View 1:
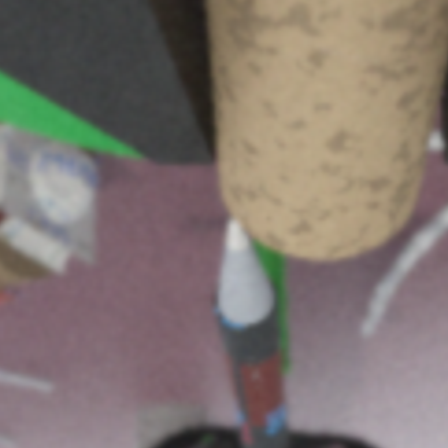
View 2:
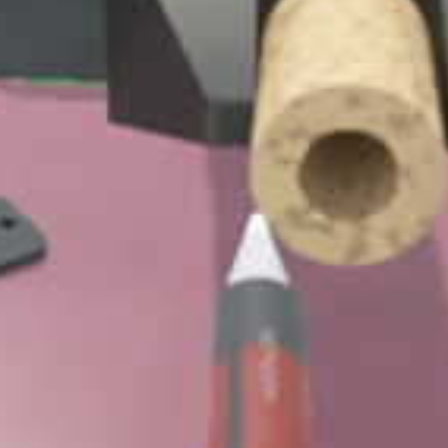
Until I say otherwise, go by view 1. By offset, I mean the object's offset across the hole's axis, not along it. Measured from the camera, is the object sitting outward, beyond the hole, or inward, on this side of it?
Outward
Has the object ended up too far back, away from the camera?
Yes
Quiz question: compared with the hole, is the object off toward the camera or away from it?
Away from it
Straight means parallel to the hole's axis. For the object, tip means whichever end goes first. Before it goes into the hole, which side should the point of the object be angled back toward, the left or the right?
It should be angled back toward the right.
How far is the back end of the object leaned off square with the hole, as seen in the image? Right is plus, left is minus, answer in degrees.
2°
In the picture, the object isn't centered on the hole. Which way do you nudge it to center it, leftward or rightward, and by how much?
Rightward, 10.6 mm
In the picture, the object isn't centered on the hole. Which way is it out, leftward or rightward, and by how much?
Leftward, 10.6 mm
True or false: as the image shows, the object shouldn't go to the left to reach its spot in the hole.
True
